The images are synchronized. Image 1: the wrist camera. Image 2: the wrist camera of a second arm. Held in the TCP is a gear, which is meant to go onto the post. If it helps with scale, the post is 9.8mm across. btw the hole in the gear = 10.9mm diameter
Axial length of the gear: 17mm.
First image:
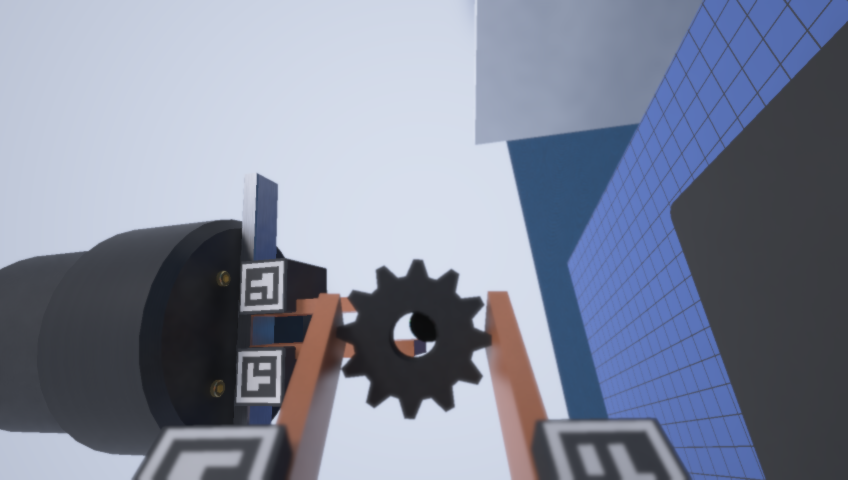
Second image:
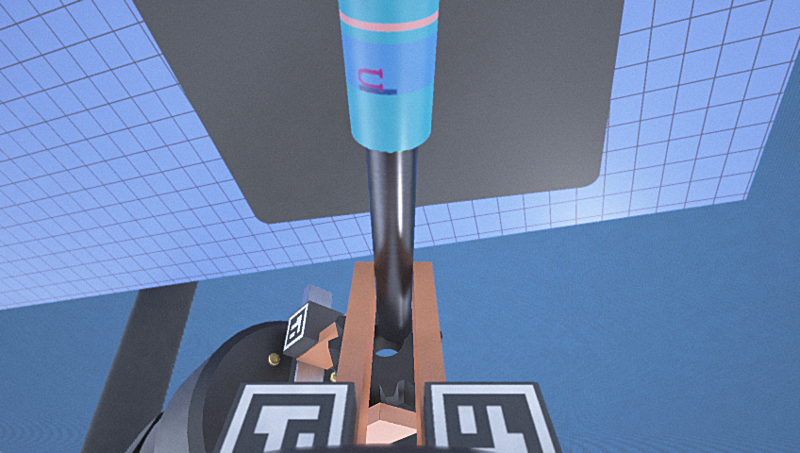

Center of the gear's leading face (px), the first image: x=415, y=334
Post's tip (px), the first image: x=428, y=323
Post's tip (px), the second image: x=394, y=327
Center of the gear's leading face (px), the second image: x=385, y=339
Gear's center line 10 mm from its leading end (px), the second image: x=386, y=354
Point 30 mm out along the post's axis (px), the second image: x=395, y=370
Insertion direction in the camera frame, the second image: [0.00, -0.70, -0.72]
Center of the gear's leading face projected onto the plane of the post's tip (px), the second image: x=385, y=338
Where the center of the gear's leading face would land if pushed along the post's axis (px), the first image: x=415, y=334

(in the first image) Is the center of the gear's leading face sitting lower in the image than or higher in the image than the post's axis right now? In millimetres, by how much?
2.8 mm lower

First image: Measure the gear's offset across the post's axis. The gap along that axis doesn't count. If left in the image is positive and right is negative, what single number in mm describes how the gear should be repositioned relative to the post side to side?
-3.5 mm

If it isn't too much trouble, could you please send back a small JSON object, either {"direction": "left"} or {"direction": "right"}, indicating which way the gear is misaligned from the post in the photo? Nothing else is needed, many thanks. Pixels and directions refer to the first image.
{"direction": "left"}

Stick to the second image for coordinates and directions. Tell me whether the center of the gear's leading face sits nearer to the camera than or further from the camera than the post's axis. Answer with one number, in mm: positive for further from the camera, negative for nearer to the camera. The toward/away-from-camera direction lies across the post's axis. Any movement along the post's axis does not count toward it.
-3.5

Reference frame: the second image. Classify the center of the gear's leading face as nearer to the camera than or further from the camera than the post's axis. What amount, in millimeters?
3.5 mm nearer
